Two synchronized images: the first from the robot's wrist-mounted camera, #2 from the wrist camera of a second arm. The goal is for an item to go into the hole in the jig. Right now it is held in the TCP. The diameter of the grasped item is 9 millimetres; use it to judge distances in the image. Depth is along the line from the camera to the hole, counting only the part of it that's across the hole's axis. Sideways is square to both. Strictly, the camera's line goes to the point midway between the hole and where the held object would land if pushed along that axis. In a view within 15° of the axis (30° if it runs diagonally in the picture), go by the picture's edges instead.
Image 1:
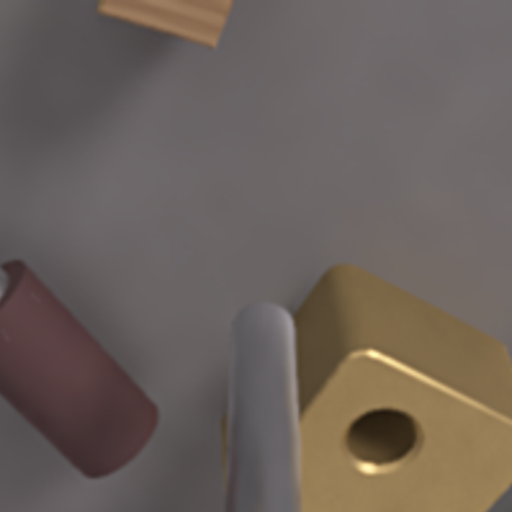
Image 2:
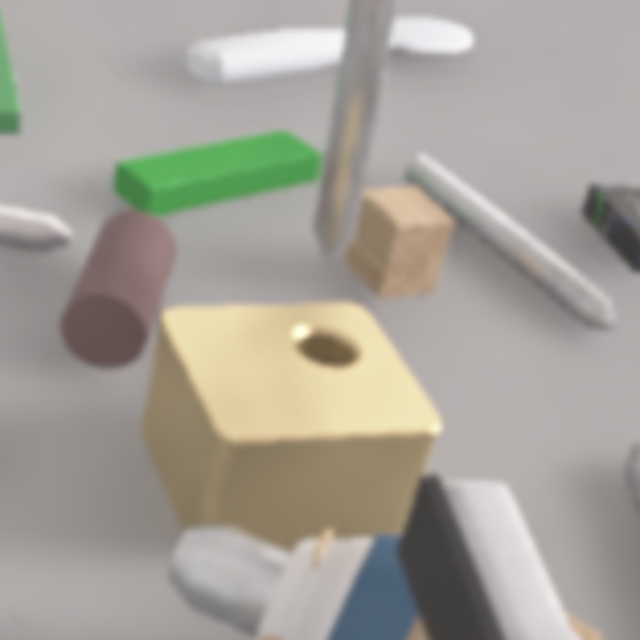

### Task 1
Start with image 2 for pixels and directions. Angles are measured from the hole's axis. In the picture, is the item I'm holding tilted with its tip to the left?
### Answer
No

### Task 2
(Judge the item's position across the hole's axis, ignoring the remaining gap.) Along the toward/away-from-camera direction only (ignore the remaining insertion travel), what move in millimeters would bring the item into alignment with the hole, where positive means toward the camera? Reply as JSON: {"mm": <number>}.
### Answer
{"mm": 33}

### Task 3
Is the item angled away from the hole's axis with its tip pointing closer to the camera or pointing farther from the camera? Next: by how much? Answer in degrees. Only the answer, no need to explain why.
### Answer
3.1° closer

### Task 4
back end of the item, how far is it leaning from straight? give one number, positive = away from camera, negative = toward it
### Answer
+3.1°

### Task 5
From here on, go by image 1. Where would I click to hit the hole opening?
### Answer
(382, 441)

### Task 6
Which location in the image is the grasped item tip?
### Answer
(262, 309)

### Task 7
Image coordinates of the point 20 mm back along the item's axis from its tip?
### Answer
(263, 386)

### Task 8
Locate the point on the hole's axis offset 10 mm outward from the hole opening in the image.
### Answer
(390, 481)

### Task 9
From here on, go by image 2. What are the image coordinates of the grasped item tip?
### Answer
(328, 254)

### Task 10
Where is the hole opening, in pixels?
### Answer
(327, 346)

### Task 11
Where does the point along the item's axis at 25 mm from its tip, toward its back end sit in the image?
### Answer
(349, 143)

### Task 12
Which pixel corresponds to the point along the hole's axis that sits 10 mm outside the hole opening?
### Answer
(338, 301)

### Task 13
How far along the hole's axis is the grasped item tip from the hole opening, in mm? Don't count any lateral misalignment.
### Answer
1 mm

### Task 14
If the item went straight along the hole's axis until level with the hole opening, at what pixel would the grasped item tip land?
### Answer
(327, 258)

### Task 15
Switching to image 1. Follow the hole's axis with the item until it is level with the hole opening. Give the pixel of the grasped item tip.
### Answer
(261, 305)

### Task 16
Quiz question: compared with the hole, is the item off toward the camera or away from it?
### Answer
Toward it

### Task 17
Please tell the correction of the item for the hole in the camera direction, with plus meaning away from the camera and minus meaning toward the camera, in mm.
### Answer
+30 mm
